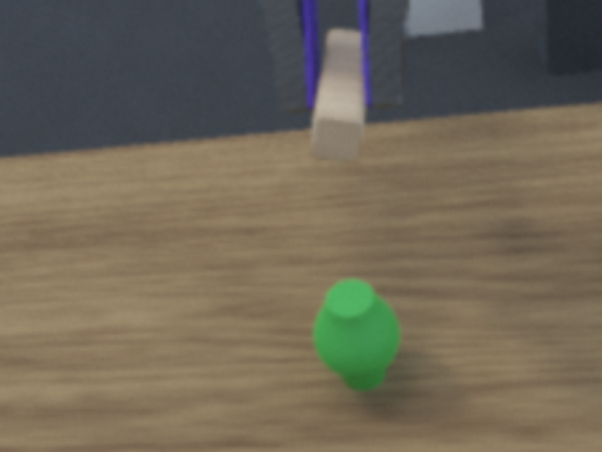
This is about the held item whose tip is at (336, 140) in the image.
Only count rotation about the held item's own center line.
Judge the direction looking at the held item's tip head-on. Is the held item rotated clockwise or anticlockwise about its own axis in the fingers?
clockwise
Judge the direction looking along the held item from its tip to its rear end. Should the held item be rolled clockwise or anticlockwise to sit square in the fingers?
anticlockwise
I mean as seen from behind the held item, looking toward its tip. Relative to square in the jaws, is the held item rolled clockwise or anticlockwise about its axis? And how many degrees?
12° anticlockwise
